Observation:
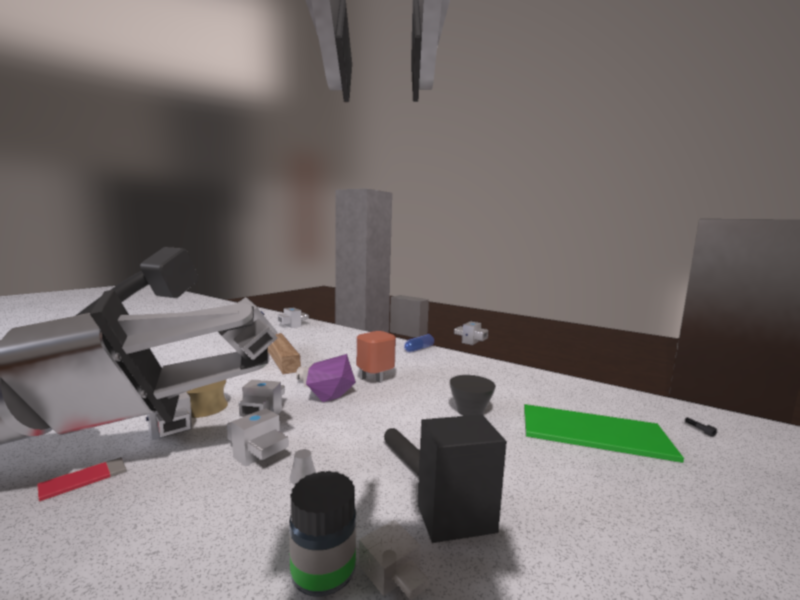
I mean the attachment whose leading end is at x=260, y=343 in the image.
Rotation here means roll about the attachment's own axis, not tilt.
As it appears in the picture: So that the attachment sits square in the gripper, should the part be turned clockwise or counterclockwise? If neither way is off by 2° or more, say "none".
Clockwise
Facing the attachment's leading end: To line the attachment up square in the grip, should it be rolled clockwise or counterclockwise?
Clockwise
